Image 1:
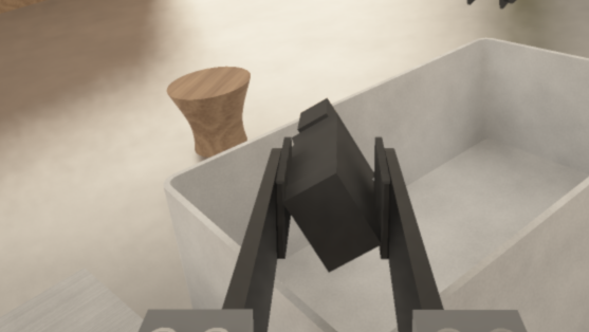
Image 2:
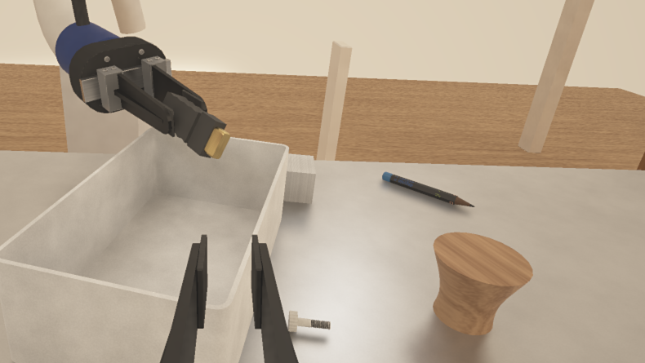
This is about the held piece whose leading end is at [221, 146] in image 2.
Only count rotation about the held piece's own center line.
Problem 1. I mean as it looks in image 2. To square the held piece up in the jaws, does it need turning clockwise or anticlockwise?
Anticlockwise

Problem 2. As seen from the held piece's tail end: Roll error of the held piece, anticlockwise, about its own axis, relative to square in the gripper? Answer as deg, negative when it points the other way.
30.7

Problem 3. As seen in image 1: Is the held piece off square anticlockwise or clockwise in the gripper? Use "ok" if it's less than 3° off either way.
Anticlockwise
